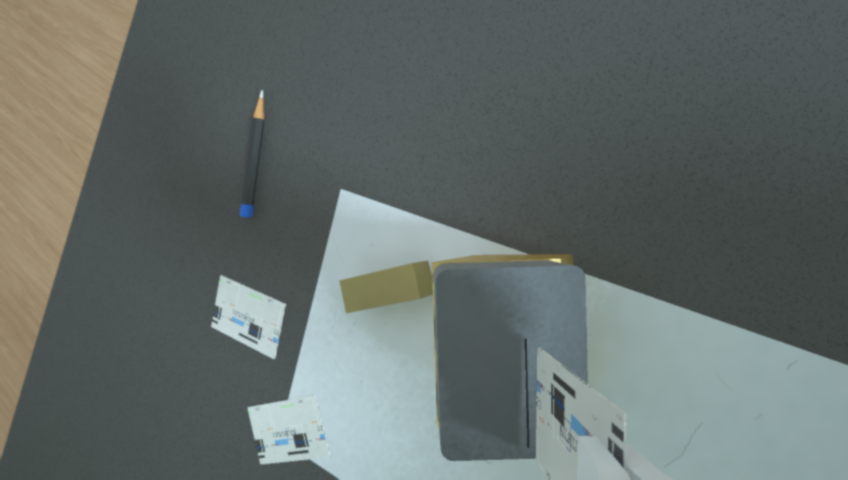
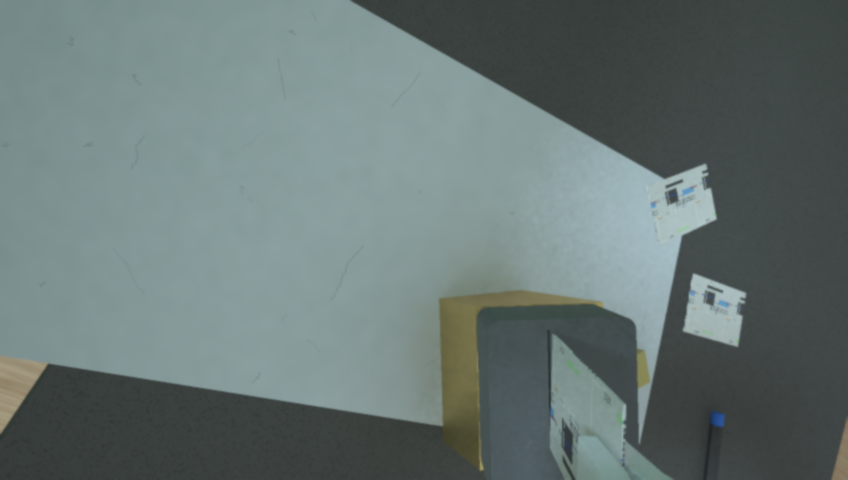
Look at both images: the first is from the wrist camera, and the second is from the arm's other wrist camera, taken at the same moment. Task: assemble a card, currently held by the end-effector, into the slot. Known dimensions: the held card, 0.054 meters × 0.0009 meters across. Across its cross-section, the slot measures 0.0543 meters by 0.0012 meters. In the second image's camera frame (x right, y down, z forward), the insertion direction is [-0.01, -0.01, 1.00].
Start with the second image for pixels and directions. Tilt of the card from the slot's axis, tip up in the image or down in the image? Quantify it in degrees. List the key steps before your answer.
Tip at (552, 390)
30 mm back along its center line: (569, 417)
If it were straight, that would be at (572, 415)
The difference has a component of 1.7 px down in the image
At about 2.45 px/mm, that's 1.7 / 2.45 = 0.7 mm
Its rear end leans asin(0.7 / 30) = 1° that way, so its tip points up in the image
Answer: Up, 1°

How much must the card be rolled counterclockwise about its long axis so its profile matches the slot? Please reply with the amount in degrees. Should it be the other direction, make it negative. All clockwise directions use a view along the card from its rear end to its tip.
3

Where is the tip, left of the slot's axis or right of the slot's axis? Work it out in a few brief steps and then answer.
Tip at (552, 390), slot at (549, 385)
Gap along the axis ≈ 11.8 mm
Pushed straight in, it lands at (545, 382)
Its miss has a component of 4.5 px left
Scale that way ≈ 2.02 px/mm
Offset = 4.5 / 2.02 = 2.2 mm
Answer: Left

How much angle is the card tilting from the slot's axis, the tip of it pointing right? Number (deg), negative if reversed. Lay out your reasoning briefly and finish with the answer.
Tip at (552, 390)
30 mm back along its center line: (569, 417)
If it were straight, that would be at (572, 415)
The difference has a component of 3.4 px left
At about 2.46 px/mm, that's 3.4 / 2.46 = 1.4 mm
Its rear end leans asin(1.4 / 30) = 3° that way, so its tip points right
Answer: 3

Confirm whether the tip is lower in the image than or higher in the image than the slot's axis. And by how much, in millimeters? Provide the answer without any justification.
Higher, 1.2 mm

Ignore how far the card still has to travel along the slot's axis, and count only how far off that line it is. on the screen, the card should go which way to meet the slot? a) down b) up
a
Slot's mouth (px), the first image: (527, 393)
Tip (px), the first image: (537, 404)
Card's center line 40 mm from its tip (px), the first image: (567, 440)
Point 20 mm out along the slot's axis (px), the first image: (536, 408)
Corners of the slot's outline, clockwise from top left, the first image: (524, 340), (526, 340), (529, 445), (527, 445)
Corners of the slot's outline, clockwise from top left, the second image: (547, 332), (549, 332), (552, 437), (550, 437)
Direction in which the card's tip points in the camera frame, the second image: [0.04, -0.04, 1.00]
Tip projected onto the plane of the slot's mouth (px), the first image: (531, 395)
